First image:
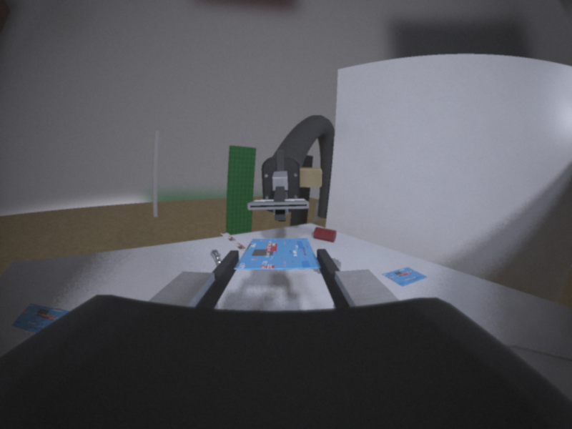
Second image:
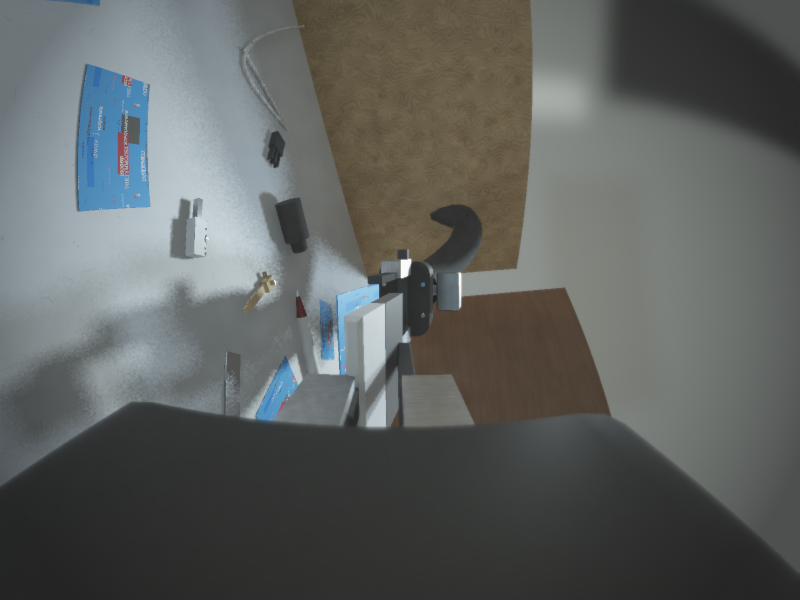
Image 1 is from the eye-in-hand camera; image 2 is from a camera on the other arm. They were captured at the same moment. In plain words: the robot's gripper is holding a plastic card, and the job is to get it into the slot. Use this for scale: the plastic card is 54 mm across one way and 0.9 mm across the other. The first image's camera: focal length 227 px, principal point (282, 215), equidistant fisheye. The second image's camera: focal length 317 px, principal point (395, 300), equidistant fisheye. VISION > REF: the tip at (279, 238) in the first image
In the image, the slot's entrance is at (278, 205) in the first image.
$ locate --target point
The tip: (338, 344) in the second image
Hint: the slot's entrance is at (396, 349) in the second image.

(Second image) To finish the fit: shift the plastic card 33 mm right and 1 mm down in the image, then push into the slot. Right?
Yes. It's already straight, so go ahead.
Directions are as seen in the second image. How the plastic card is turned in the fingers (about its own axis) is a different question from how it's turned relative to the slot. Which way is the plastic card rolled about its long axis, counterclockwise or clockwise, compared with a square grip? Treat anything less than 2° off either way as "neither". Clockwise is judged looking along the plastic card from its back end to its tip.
neither
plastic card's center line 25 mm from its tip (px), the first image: (279, 245)
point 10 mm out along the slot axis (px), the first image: (277, 206)
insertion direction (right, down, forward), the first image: [0.01, -0.11, 0.99]
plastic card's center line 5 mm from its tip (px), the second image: (341, 341)
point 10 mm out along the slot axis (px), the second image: (399, 344)
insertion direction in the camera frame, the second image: [-0.21, 0.13, -0.97]
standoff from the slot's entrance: 0 mm
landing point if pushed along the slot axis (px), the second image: (338, 344)
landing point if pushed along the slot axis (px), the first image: (279, 238)
